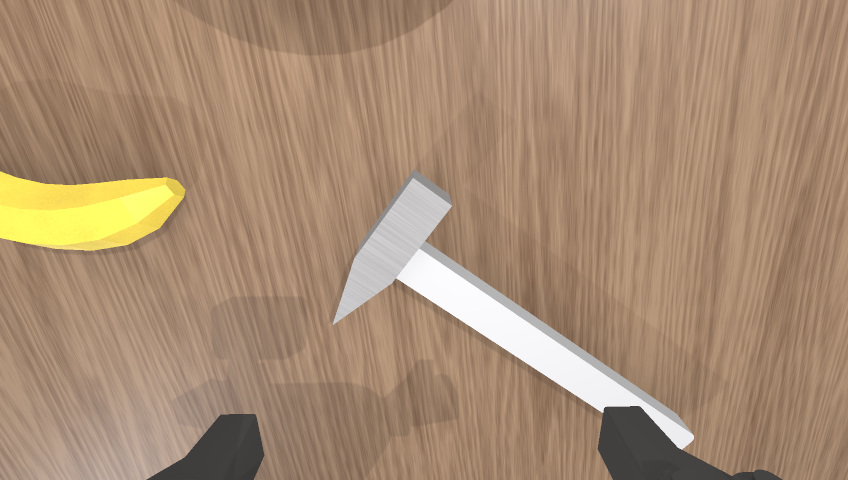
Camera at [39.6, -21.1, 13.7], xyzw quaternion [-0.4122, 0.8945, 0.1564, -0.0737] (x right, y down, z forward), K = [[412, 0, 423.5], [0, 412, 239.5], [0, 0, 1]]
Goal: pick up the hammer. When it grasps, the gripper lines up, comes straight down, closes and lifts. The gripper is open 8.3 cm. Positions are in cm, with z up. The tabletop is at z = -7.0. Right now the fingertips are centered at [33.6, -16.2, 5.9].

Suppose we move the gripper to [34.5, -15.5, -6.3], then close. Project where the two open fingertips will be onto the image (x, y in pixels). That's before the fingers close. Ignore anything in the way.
[324, 246] and [484, 243]

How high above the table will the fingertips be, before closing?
0.7 cm

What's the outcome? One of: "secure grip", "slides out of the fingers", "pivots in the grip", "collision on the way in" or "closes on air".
secure grip
